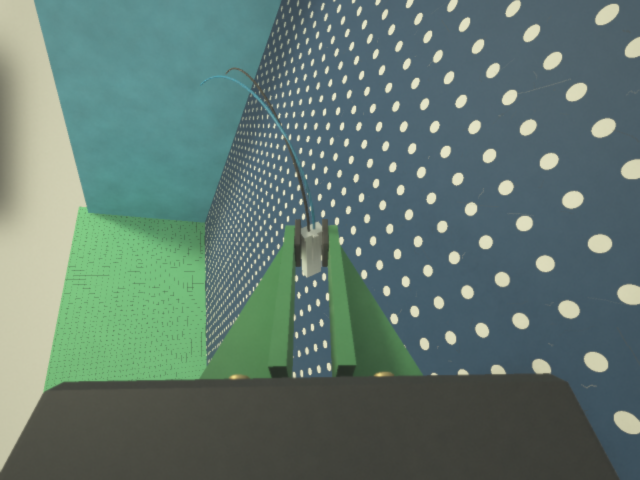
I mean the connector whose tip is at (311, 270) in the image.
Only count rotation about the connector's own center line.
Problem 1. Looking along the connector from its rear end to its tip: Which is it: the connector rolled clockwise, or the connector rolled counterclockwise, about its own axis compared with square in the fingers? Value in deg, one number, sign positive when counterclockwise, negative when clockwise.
29
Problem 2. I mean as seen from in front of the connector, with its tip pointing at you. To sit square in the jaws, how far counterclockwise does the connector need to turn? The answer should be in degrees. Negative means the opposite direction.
29
